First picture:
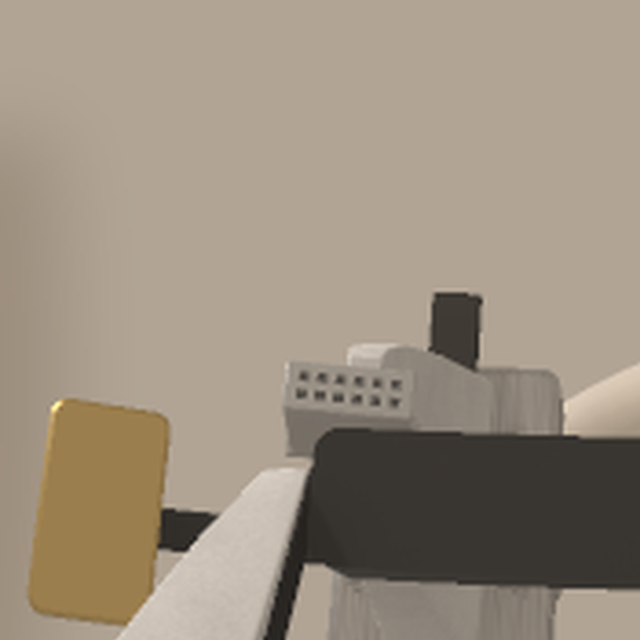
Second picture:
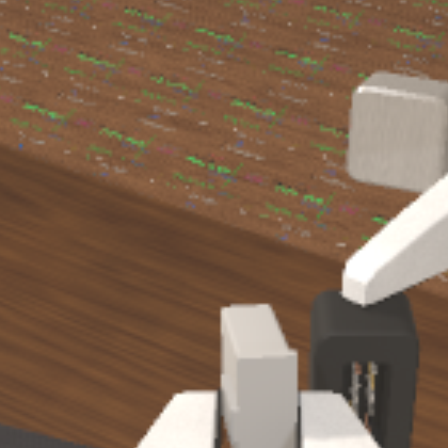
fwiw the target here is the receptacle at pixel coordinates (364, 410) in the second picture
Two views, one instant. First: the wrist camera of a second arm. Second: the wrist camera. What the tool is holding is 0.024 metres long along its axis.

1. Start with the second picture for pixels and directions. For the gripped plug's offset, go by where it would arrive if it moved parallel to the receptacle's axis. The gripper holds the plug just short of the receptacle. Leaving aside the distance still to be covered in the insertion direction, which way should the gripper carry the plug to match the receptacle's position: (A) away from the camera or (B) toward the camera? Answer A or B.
A
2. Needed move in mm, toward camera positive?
-20.7 mm
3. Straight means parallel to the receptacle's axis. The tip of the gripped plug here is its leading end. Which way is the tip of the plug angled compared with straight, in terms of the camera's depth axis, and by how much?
Away from the camera, 8°
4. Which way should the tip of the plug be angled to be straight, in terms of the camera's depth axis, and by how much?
Toward the camera, 8°
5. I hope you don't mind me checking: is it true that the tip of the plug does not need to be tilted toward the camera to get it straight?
No
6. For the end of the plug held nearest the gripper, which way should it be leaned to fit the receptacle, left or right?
left
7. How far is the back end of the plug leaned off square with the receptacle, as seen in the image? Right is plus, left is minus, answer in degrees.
9°
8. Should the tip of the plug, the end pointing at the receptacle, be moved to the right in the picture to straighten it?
Yes
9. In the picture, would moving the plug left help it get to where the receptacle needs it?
No
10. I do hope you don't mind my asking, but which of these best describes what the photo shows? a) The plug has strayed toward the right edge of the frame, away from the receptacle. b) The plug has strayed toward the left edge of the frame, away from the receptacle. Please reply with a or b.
b
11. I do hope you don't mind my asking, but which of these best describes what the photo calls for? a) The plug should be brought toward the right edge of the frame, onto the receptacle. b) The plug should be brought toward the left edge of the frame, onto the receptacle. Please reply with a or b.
a
